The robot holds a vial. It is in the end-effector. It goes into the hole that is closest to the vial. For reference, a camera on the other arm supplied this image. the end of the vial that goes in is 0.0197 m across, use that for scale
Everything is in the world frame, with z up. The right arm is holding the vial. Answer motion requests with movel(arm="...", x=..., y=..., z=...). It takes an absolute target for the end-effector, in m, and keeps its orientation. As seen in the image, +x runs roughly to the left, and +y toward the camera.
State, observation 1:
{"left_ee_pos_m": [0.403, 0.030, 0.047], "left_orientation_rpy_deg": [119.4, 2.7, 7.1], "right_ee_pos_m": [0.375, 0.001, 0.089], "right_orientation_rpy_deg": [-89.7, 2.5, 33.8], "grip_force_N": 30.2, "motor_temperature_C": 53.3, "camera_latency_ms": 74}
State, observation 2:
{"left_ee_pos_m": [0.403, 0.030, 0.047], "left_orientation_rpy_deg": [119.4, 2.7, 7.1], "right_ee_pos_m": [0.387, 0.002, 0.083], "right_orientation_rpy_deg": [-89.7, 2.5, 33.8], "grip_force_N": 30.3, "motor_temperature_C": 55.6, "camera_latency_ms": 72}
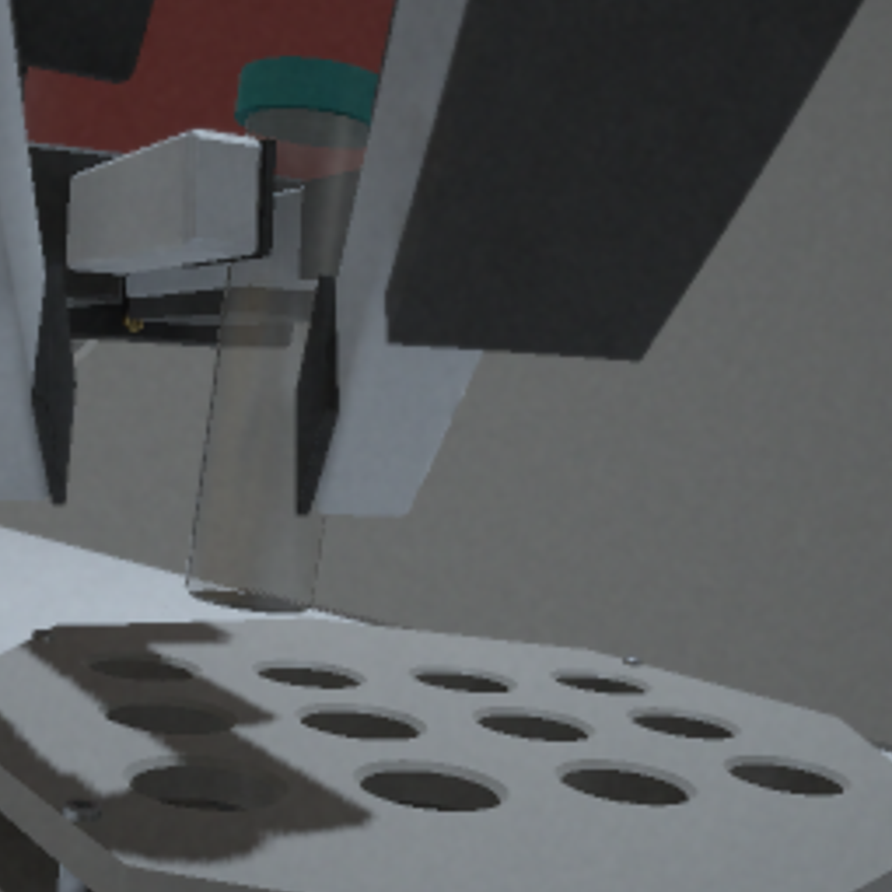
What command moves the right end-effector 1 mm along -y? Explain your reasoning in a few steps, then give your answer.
Now at [0.387, 0.002, 0.083]
Move by [0.000, -0.001, 0.000]
x: 0.387 + 0.000 = 0.387
y: 0.002 - 0.001 = 0.001
z: 0.083 + 0.000 = 0.083
So: movel(arm="right", x=0.387, y=0.001, z=0.083)
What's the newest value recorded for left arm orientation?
[119.4, 2.7, 7.1]
